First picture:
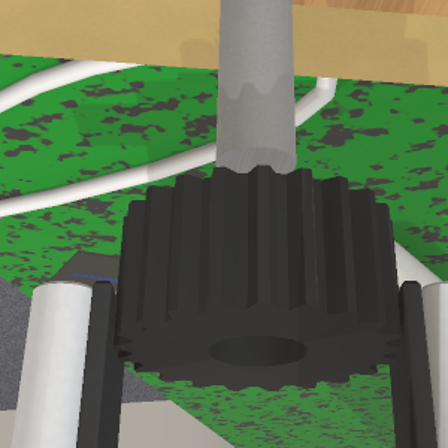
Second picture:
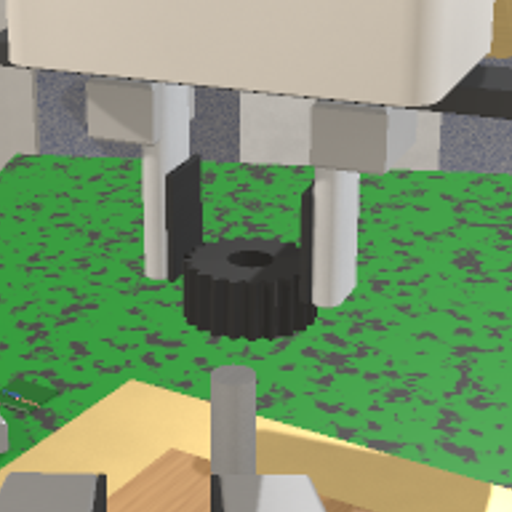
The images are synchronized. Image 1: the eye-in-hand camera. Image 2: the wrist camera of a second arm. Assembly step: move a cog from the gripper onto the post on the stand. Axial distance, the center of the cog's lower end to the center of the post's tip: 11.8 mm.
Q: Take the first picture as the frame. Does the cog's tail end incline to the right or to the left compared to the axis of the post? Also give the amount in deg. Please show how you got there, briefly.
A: Leading end at [257, 224]
10 mm back along its center line: [258, 311]
If it were straight, that would be at [257, 311]
The difference has a component of 0.2 px to the right
At about 8.85 px/mm, that's 0.2 / 8.85 = 0.0 mm
Its tail end leans asin(0.0 / 10) = 0° that way
So: 0 degrees

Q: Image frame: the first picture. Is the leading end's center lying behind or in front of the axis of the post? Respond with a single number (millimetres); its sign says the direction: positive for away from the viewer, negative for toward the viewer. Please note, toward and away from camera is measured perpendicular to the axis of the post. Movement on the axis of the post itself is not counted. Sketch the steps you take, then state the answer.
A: The first picture: leading end at [257, 224], post at [256, 164]
The second picture: leading end at [249, 314], post at [233, 374]
Let g be the gap along the axis, d the offset away from the first picture's camera, and s the offset to the right in the first picture
s ≈ 0.2 mm
In the first picture it looks 6.9 mm out along the axis: 0.92 g + 0.4 d = 6.9
In the second picture it looks 14.5 mm out along the axis: 0.89 g - 0.42 d - 0.17 s = 14.5
Solving: g = 11.7 mm, d = -9.7 mm
So: -9.7

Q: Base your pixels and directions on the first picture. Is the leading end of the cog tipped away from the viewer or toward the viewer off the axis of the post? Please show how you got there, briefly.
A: If it were straight, the cog would be seen about 69° from end-on
It's seen about 68° from end-on
Its tail end leans 69 - 68 = 1° toward the viewer, so its leading end points away from the viewer
So: Away
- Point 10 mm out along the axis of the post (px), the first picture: [255, 238]
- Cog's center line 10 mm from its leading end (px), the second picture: [250, 275]
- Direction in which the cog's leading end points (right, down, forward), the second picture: [0.01, 0.93, 0.36]
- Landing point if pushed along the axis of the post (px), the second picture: [249, 358]
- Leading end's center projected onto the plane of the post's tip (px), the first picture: [257, 132]

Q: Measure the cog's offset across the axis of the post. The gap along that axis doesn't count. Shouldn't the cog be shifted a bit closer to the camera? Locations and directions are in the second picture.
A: Yes

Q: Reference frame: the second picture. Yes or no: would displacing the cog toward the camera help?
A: Yes
